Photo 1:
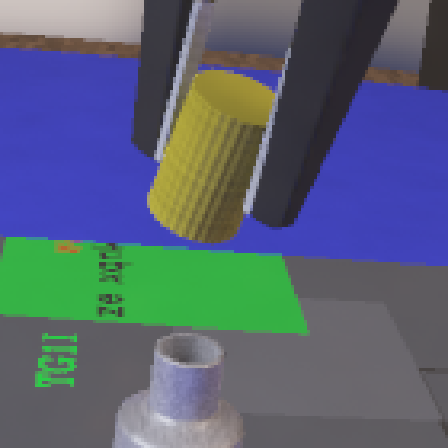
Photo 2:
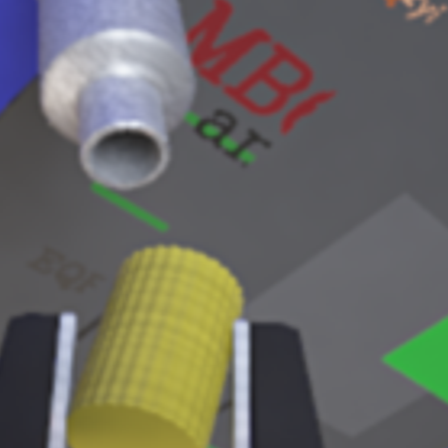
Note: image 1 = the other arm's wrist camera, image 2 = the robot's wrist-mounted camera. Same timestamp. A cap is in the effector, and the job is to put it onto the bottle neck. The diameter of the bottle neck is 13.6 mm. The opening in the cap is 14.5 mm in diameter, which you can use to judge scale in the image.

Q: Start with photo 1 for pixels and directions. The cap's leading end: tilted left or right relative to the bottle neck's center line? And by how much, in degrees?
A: 14 degrees left
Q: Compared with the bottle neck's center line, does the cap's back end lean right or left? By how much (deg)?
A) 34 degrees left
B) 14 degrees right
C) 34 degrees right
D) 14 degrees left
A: B
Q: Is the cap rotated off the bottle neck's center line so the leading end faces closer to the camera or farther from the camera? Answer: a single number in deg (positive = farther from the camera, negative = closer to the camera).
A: 13
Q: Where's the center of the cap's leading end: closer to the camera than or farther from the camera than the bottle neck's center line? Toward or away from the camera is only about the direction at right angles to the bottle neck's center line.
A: farther
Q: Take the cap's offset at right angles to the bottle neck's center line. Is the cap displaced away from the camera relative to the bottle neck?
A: Yes
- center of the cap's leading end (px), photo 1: [193, 212]
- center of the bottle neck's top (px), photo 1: [190, 349]
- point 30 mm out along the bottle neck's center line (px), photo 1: [207, 203]
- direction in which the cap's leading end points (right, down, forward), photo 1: [-0.28, 0.77, 0.57]
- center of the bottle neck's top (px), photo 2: [125, 157]
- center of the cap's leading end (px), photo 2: [179, 292]
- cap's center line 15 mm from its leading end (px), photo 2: [153, 377]
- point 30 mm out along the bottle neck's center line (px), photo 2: [142, 305]
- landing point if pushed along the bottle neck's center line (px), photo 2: [161, 168]
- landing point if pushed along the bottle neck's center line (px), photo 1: [179, 334]
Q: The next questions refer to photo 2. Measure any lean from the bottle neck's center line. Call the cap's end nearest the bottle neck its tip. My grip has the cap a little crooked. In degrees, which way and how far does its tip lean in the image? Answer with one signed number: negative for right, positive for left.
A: -19°
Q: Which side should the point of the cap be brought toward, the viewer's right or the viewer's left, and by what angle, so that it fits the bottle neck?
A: The viewer's left, 19°
